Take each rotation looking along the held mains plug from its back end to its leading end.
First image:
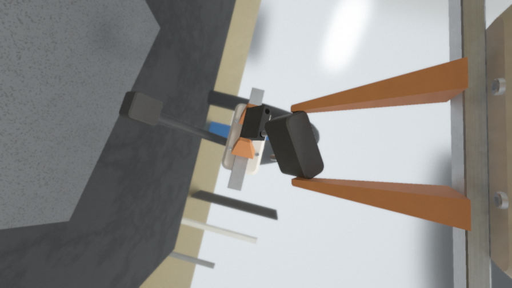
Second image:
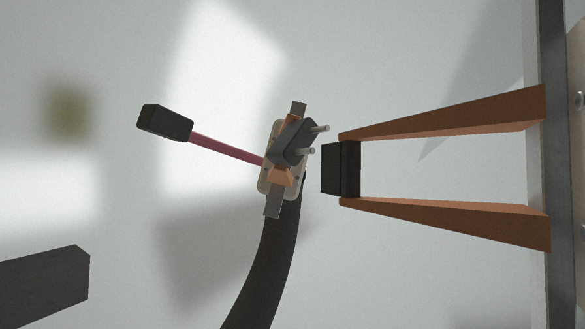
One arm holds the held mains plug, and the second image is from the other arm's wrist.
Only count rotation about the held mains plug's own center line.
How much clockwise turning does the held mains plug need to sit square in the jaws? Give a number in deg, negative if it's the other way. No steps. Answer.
+22
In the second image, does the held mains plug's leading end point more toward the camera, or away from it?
Toward
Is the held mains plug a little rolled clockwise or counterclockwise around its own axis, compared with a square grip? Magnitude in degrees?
Counterclockwise, 22°
